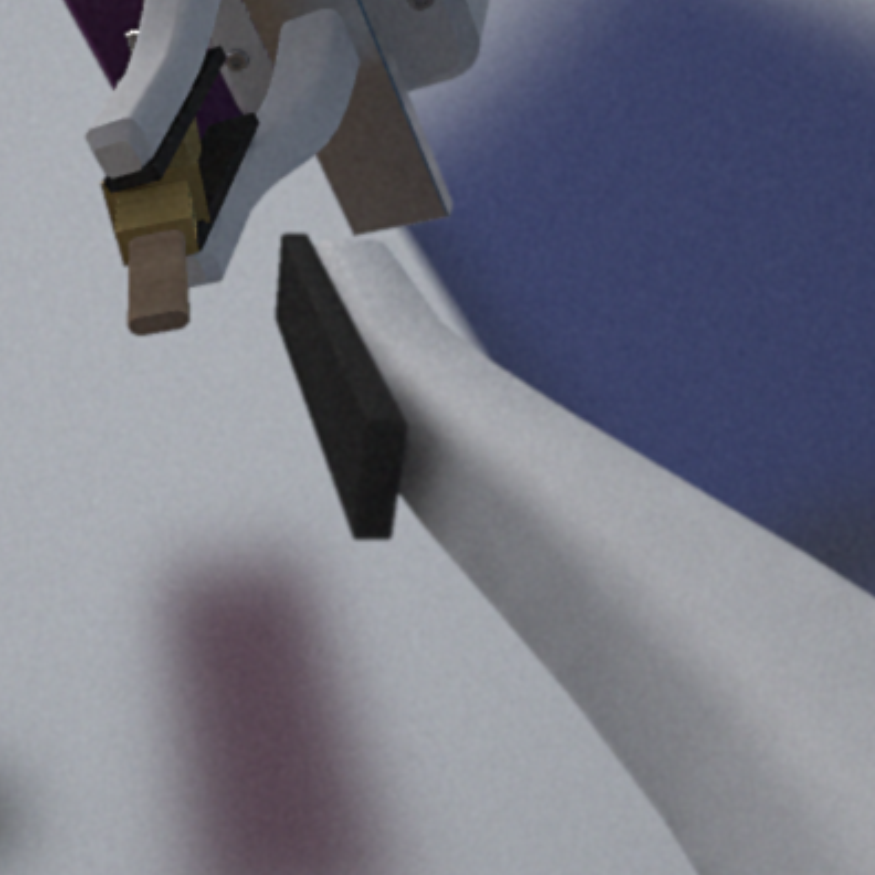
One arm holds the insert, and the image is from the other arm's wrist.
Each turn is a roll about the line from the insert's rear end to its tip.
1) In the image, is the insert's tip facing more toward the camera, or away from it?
toward

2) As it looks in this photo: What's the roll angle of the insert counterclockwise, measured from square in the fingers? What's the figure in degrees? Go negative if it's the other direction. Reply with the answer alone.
-15.0

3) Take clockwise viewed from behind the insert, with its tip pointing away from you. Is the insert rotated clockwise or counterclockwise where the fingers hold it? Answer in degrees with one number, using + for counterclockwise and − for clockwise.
15.0
